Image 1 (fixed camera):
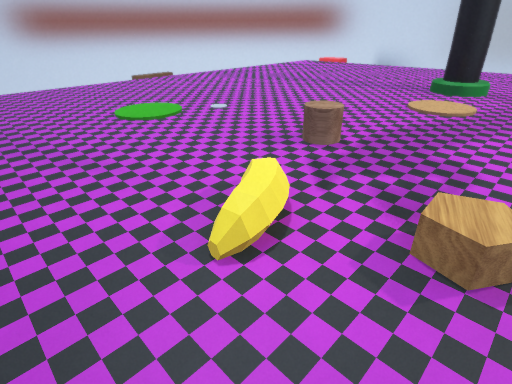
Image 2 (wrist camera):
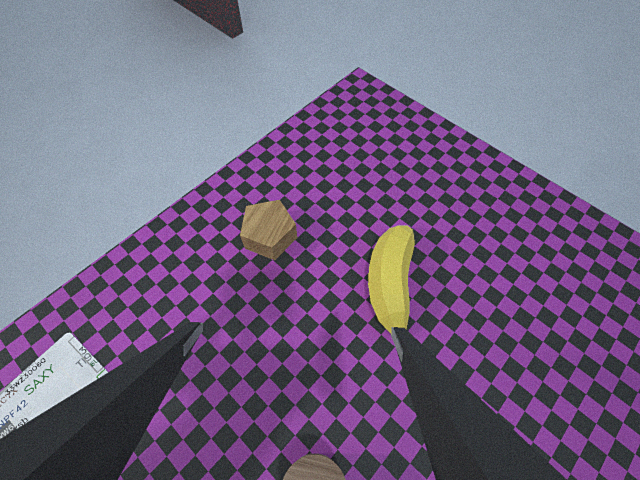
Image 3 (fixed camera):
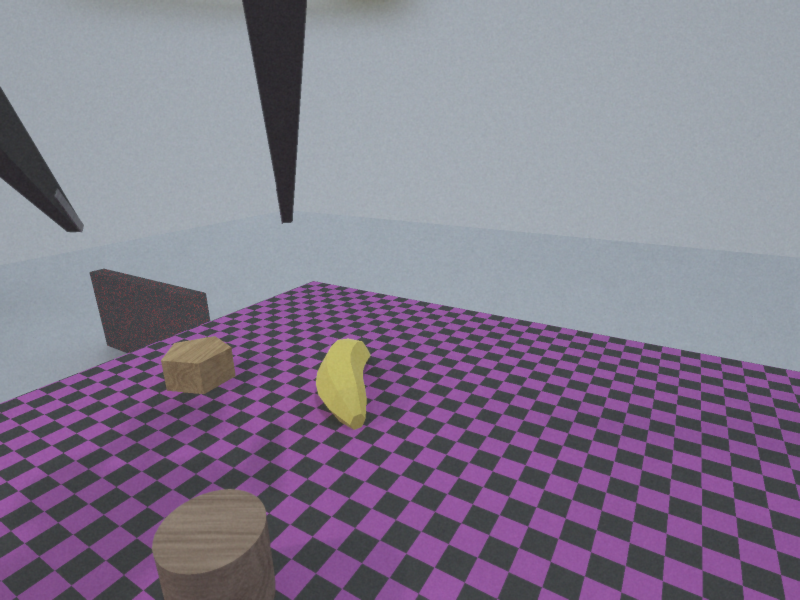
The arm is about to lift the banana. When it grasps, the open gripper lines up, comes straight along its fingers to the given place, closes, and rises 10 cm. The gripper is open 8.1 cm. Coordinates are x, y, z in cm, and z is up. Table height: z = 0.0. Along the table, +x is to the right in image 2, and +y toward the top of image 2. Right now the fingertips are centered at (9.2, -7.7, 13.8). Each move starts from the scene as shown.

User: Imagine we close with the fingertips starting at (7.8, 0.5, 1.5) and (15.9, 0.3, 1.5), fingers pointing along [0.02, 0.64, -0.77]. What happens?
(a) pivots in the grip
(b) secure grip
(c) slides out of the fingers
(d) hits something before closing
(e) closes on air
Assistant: d

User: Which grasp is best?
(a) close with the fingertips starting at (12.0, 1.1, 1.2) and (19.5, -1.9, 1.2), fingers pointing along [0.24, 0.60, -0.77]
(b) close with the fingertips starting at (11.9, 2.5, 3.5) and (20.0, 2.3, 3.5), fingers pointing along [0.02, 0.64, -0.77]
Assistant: (a)
